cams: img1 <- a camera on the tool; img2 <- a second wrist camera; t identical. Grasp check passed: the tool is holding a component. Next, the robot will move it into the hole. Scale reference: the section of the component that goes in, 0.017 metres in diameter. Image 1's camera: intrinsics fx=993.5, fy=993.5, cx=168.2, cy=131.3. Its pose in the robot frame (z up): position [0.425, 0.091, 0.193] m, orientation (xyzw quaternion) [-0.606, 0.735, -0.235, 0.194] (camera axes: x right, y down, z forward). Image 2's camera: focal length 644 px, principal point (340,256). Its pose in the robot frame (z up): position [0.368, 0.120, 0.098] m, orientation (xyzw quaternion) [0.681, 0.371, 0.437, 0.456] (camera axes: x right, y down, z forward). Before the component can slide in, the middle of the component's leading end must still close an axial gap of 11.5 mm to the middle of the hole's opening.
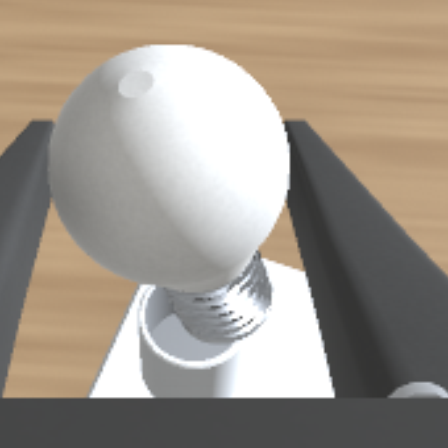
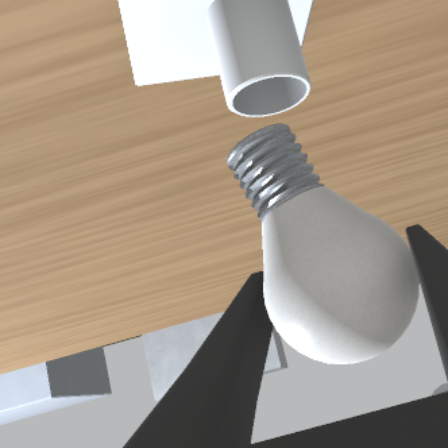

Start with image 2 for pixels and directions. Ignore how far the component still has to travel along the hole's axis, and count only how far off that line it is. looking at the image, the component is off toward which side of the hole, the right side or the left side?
the left side
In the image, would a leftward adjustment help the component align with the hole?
No
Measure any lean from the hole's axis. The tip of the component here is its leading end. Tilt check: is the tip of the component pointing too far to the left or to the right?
left
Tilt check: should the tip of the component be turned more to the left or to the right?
right
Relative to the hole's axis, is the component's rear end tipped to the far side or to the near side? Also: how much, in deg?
far side, 3°
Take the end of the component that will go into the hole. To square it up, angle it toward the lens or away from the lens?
Away from the lens
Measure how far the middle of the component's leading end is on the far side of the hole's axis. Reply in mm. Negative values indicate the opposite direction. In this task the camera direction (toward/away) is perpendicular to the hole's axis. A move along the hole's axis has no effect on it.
-2.2
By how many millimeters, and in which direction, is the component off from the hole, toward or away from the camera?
2.2 mm toward the camera
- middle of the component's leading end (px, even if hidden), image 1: (224,302)
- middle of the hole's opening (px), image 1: (193,314)
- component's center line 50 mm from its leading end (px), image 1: (145,106)
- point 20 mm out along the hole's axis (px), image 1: (196,262)
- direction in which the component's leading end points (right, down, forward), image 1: [0.25, 0.64, 0.72]
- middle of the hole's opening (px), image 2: (269,96)
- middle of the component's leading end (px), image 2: (257,143)
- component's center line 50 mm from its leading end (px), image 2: (370,335)
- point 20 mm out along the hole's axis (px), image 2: (290,175)
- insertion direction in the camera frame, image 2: [-0.26, -0.94, 0.20]
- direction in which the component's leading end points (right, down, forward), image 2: [-0.51, -0.85, 0.12]
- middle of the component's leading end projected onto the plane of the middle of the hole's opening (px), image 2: (246,98)
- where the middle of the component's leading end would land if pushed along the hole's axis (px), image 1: (221,330)
